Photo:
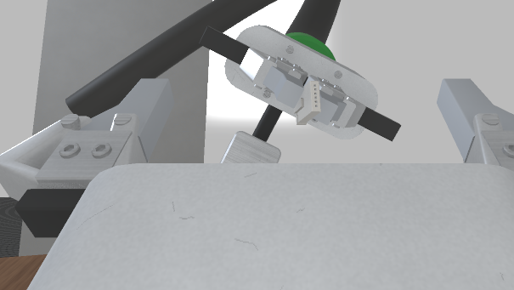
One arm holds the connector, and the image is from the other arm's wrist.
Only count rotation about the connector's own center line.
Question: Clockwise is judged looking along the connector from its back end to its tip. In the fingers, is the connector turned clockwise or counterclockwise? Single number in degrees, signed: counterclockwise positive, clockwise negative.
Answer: -25
